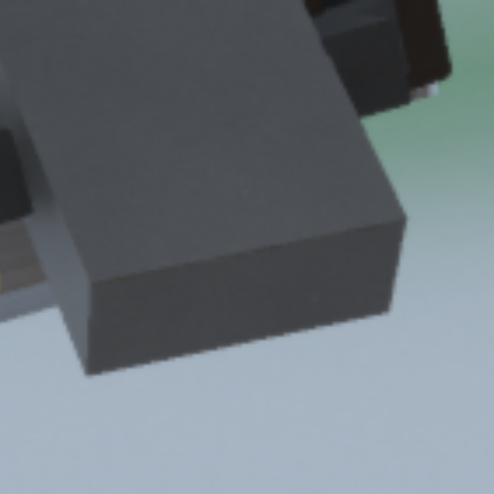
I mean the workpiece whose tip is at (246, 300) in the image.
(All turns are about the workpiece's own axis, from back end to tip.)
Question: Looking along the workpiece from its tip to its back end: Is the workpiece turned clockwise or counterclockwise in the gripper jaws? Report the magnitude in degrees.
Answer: clockwise, 6 degrees

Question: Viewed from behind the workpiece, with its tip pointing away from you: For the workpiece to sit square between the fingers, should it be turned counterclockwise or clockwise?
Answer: clockwise

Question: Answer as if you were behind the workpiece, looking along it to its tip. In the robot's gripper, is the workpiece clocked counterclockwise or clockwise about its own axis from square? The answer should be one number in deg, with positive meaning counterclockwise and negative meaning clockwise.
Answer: 6

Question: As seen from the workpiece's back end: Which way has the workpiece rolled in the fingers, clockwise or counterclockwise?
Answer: counterclockwise
